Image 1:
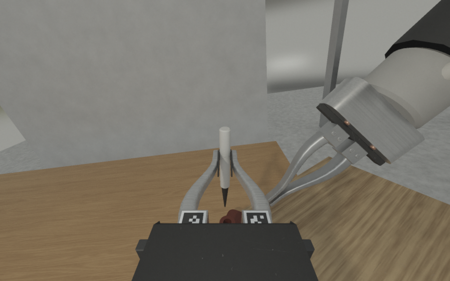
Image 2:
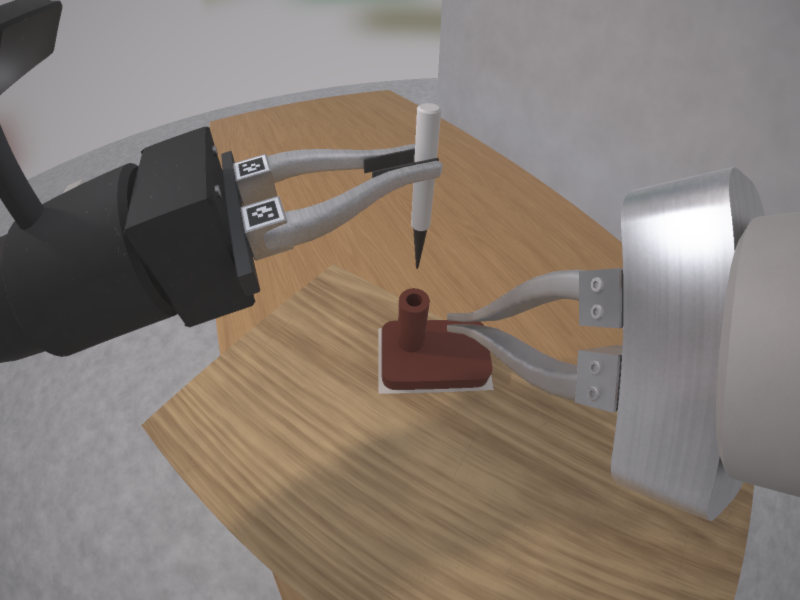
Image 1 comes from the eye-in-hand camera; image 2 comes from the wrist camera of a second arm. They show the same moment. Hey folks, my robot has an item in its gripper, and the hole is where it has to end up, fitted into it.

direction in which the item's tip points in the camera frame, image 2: [-0.02, 0.60, 0.80]
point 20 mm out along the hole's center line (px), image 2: (415, 281)
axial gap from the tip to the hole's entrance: 28.6 mm
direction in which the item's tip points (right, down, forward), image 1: [0.00, 0.87, 0.50]
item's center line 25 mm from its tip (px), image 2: (419, 239)
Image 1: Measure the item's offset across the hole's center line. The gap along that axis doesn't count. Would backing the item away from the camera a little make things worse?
Yes
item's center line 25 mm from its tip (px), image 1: (224, 192)
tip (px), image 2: (417, 267)
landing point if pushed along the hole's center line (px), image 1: (224, 221)
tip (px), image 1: (224, 206)
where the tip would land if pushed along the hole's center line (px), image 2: (414, 295)
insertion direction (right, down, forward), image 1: [0.00, 0.87, 0.50]
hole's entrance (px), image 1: (227, 222)
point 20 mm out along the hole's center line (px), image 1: (227, 212)
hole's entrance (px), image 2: (414, 299)
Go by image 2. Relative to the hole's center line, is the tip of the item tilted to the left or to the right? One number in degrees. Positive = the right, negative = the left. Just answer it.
0
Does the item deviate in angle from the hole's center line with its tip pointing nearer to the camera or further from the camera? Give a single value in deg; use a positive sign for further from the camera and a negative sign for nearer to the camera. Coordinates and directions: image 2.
0
